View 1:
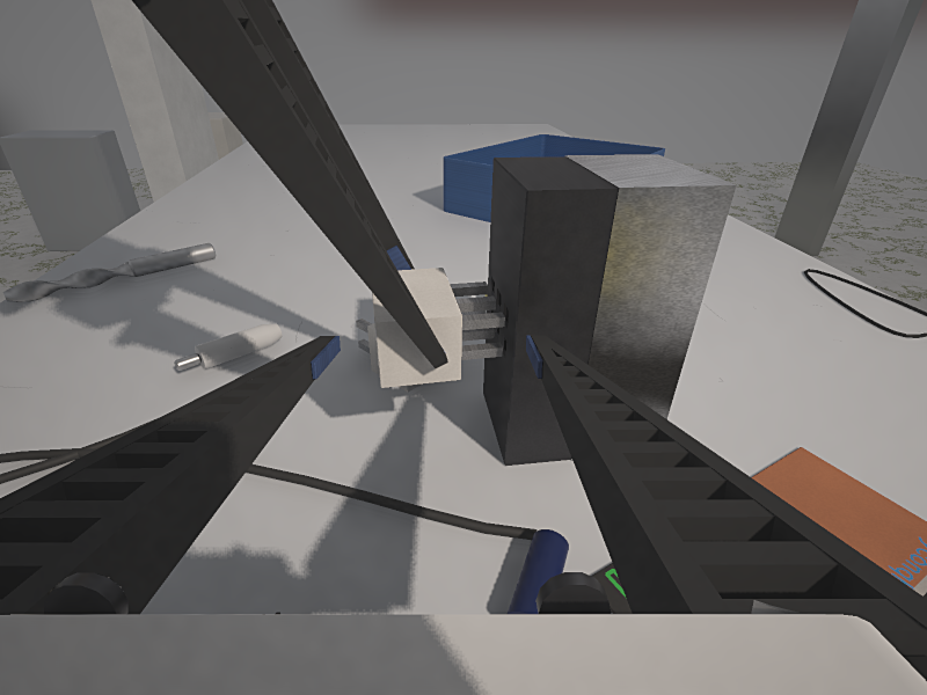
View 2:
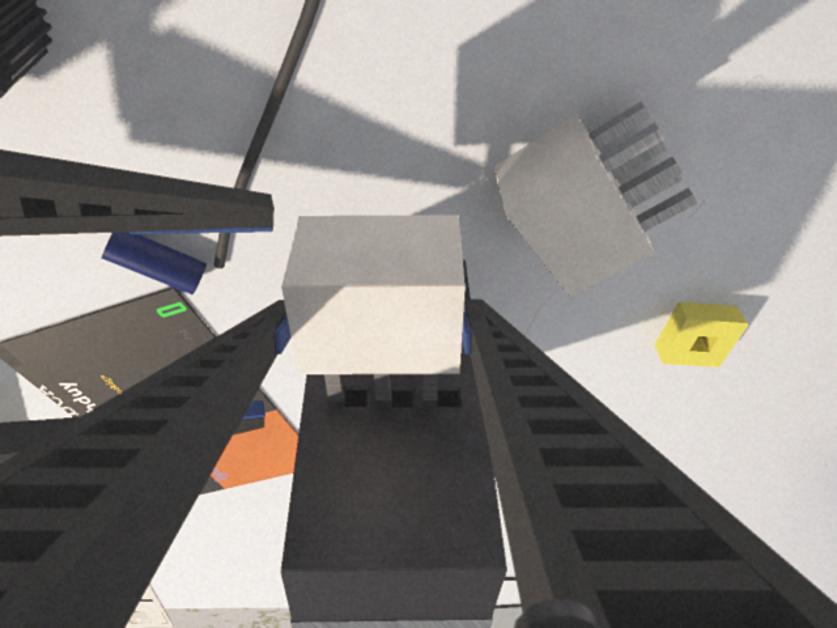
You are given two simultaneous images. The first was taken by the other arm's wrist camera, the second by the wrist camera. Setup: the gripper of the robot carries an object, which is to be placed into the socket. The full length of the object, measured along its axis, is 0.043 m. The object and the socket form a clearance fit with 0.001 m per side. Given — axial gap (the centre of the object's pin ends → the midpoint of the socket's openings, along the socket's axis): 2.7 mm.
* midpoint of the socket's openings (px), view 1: (498, 315)
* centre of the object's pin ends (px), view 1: (493, 317)
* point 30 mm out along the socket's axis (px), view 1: (417, 319)
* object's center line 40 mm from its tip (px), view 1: (382, 326)
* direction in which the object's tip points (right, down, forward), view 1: [0.98, -0.09, 0.17]
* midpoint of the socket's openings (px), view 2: (402, 379)
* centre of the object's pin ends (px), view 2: (384, 377)
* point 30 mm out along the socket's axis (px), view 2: (405, 295)
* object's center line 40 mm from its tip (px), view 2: (376, 256)
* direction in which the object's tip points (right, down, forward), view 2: [0.00, 0.73, 0.69]
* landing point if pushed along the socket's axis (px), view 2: (384, 383)
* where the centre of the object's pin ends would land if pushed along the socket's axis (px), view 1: (500, 317)
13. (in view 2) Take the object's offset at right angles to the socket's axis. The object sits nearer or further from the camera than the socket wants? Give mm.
Nearer, 2 mm.
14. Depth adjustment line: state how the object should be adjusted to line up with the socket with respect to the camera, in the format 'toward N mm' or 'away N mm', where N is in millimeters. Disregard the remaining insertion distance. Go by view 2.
away 2 mm
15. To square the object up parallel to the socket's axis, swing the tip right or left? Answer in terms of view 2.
left
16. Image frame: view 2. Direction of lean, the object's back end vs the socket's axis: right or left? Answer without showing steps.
left
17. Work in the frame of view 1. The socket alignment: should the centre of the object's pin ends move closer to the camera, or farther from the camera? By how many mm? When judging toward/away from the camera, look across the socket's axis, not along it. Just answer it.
farther, 5 mm
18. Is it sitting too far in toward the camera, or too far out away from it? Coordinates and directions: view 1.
Too far in toward the camera
